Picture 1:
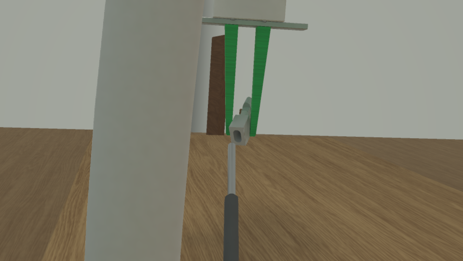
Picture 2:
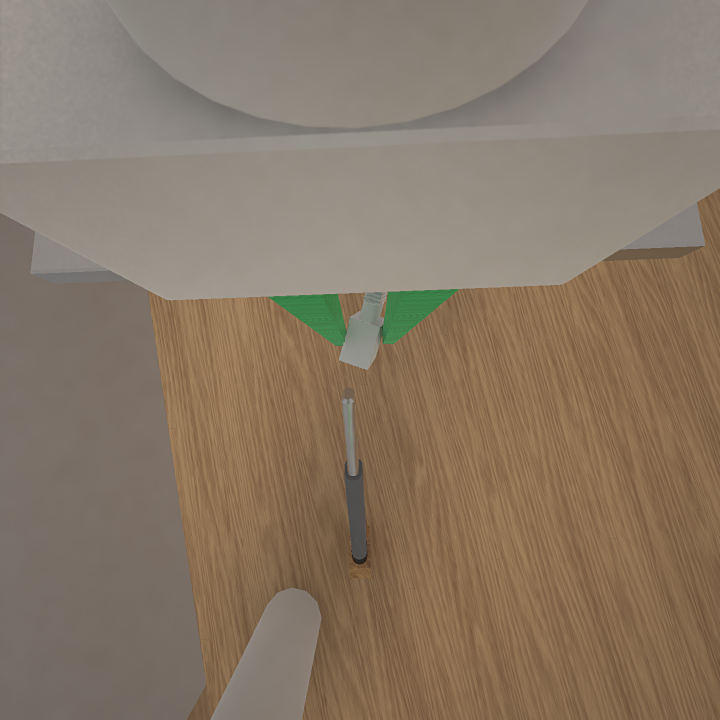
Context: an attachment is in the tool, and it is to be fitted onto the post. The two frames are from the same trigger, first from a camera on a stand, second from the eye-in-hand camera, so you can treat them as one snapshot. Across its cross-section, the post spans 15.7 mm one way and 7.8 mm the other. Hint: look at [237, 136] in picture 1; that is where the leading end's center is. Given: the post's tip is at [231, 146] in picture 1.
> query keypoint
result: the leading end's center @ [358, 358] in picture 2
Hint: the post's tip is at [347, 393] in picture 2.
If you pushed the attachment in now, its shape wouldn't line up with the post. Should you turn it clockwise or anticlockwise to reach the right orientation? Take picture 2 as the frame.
Turn it anticlockwise.
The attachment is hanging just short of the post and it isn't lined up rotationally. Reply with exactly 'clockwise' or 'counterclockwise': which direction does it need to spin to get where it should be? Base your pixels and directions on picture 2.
counterclockwise
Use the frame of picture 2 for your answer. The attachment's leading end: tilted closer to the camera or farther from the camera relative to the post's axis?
Closer
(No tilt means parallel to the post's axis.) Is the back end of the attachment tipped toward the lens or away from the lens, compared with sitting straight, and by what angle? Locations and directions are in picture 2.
Away from the lens, 10.5°
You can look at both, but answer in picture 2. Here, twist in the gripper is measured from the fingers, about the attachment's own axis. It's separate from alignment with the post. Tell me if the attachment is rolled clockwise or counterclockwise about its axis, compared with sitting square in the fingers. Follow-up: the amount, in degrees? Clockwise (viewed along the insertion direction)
Clockwise, 13.0 degrees
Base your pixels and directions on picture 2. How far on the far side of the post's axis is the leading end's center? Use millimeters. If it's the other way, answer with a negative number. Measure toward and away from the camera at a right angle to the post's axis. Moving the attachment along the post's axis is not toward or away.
6.2
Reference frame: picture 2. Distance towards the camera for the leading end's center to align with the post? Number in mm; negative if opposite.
6.2
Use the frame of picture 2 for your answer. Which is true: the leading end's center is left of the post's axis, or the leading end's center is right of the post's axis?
Right
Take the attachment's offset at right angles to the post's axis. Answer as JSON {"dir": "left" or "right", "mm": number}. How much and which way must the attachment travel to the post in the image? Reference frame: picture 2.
{"dir": "left", "mm": 7.3}
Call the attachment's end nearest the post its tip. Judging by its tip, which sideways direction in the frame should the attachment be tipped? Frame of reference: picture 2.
Right
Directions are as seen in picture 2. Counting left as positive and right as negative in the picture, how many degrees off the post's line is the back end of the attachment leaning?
-18.0°
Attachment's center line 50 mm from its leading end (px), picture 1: [249, 112]
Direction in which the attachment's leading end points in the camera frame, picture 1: [-0.29, 0.56, -0.77]
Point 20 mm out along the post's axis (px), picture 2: [345, 365]
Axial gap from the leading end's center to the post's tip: 19.8 mm
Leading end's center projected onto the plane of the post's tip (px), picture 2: [359, 386]
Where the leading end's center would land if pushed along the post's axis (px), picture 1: [237, 150]
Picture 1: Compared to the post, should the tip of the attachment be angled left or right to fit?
Right.
